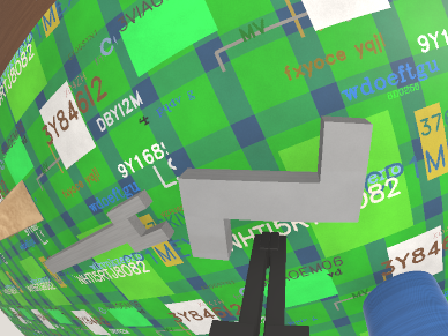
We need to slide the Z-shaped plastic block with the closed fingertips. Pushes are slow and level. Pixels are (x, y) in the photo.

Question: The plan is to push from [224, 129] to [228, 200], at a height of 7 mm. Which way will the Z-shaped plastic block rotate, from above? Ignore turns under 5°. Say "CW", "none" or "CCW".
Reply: CCW
